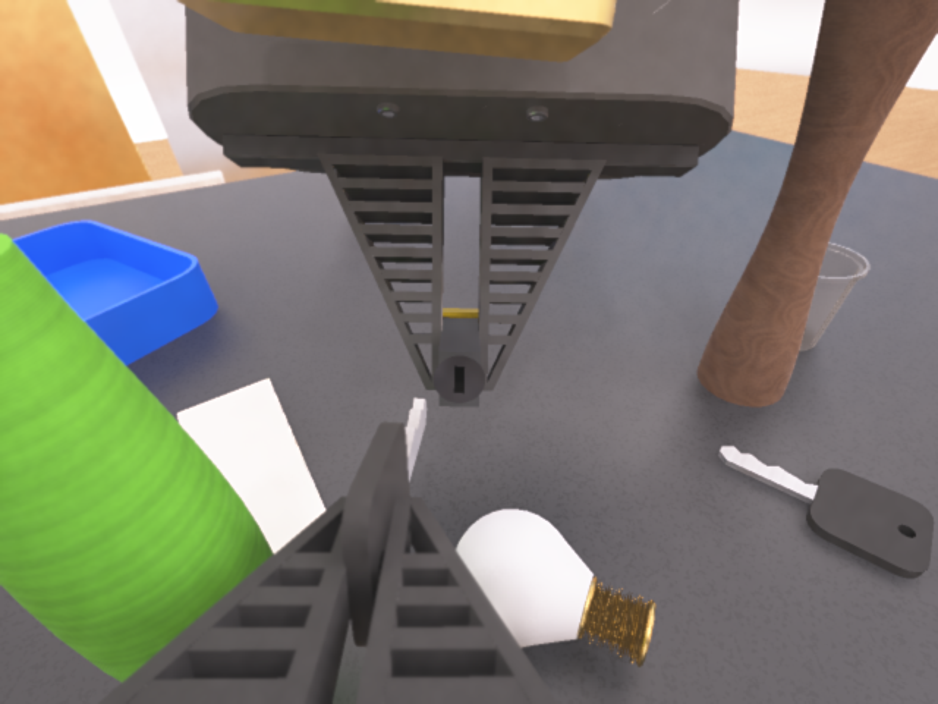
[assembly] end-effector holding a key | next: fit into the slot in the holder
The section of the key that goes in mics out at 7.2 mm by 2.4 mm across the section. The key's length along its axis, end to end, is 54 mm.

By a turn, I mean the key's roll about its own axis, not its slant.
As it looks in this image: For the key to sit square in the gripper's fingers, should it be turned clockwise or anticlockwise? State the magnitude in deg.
2 degrees clockwise
